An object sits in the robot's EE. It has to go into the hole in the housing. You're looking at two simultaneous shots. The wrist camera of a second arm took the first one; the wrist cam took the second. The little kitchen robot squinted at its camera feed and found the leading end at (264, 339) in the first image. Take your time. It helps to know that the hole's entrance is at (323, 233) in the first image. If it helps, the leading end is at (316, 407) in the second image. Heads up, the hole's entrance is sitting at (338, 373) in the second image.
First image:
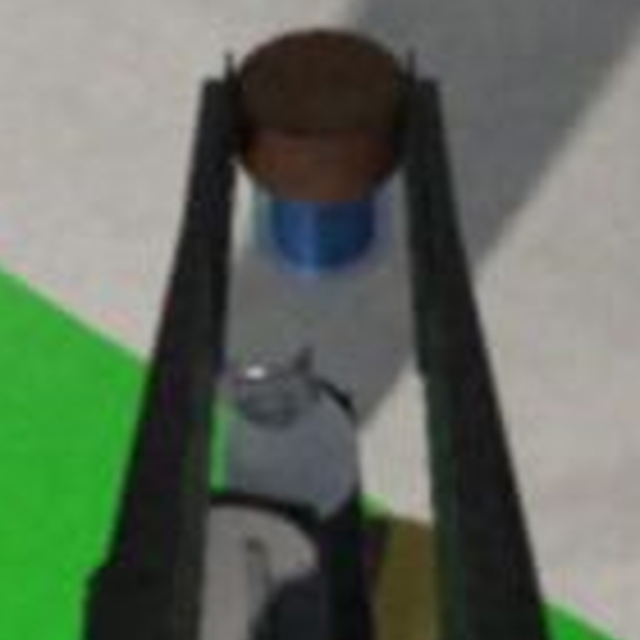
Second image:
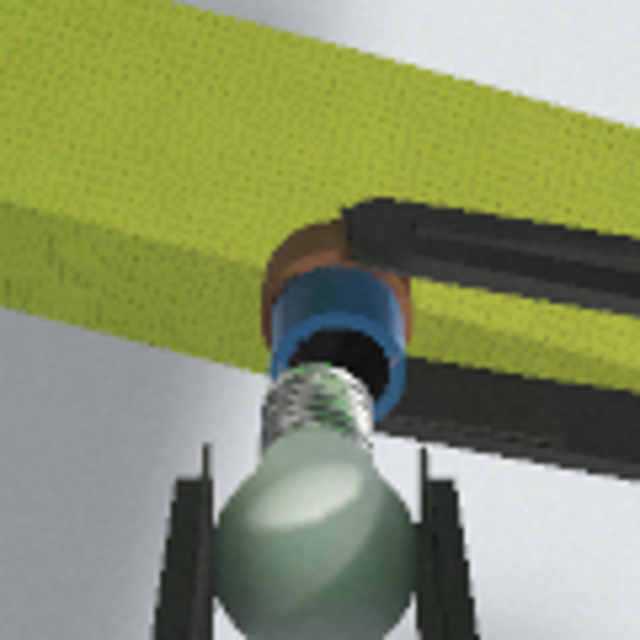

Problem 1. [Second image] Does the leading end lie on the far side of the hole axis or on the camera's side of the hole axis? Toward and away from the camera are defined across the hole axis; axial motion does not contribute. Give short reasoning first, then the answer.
The second image: leading end at (316, 407), hole at (338, 373)
The first image: leading end at (264, 339), hole at (323, 233)
Let g be the gap along the axis, d the offset away from the second image's camera, and s the offset to the right in the second image
s ≈ -2.5 mm
In the second image it looks 3.6 mm out along the axis: 0.49 g + 0.87 d + 0.01 s = 3.6
In the first image it looks 13.8 mm out along the axis: 0.72 g + 0.19 d + 0.67 s = 13.8
Solving: g = 24.0 mm, d = -9.3 mm
Answer: camera's side

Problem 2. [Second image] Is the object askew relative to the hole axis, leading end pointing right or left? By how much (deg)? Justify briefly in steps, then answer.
Leading end at (316, 407)
30 mm back along its center line: (315, 593)
If it were straight, that would be at (316, 568)
The difference has a component of 2.2 px left
At about 10.69 px/mm, that's 2.2 / 10.69 = 0.2 mm
Its back end leans asin(0.2 / 30) = 0° that way
Answer: 0 degrees

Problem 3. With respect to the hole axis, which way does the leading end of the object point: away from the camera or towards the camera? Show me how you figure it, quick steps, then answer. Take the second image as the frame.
If it were straight, the object would be seen about 30° from end-on
It's seen about 36° from end-on
Its back end leans 36 - 30 = 6° away from the camera, so its leading end points towards the camera
Answer: towards
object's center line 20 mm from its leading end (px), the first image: (284, 434)
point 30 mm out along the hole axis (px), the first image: (328, 394)
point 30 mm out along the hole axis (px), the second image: (340, 510)
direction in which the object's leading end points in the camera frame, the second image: [0.00, -0.59, 0.81]
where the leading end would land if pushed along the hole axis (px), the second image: (316, 304)
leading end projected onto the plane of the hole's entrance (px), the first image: (255, 207)

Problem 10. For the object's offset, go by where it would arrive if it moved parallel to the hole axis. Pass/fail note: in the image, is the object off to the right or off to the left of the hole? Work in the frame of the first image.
Off to the left

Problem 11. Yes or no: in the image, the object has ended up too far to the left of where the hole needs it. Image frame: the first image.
Yes
